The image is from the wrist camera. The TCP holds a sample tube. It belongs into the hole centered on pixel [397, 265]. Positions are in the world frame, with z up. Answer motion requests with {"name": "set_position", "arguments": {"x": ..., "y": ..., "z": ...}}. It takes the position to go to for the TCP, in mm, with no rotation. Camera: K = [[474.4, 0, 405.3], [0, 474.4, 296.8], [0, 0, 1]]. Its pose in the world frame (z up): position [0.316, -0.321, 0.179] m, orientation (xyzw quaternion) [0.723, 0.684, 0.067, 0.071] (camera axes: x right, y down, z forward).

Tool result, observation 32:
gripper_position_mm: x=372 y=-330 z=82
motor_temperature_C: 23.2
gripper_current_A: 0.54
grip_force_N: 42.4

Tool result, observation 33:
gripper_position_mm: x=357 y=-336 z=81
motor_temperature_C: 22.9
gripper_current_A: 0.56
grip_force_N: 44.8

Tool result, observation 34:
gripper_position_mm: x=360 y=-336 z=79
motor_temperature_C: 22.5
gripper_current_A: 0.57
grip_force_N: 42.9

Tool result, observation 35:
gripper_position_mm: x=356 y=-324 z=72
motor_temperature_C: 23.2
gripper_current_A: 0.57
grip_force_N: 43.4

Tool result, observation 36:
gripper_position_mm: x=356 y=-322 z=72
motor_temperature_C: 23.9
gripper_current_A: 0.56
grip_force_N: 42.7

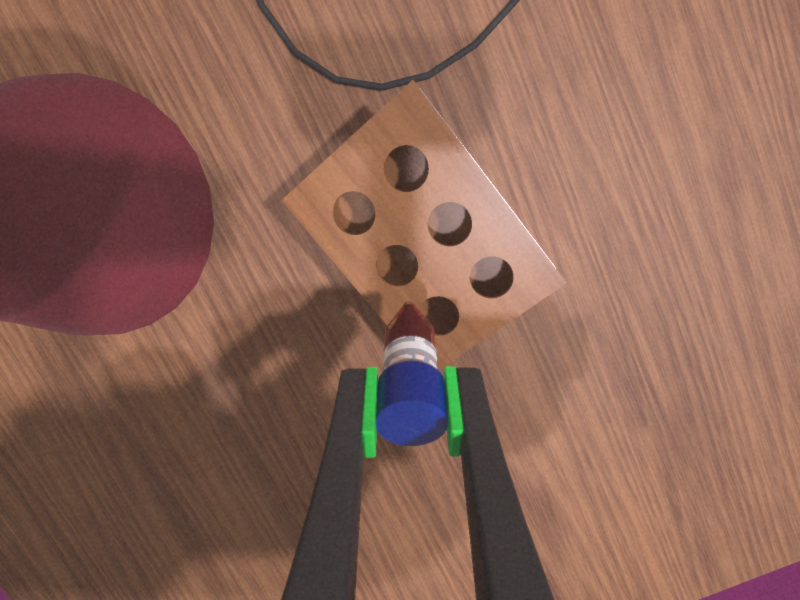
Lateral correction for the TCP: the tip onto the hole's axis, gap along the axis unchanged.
{"name": "set_position", "arguments": {"x": 349, "y": -328, "z": 72}}

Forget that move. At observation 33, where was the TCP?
x=357 y=-336 z=81
